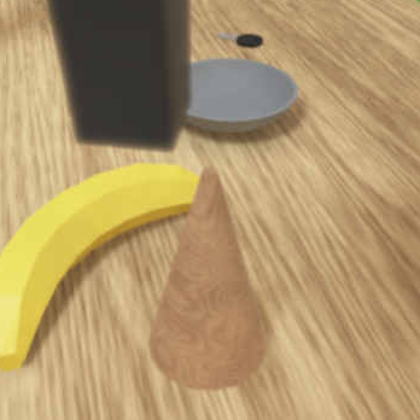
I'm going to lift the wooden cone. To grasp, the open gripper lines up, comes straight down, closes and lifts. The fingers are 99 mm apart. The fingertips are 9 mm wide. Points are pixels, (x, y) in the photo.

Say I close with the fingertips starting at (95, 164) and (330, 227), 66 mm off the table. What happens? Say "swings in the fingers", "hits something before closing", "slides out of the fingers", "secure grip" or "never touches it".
never touches it
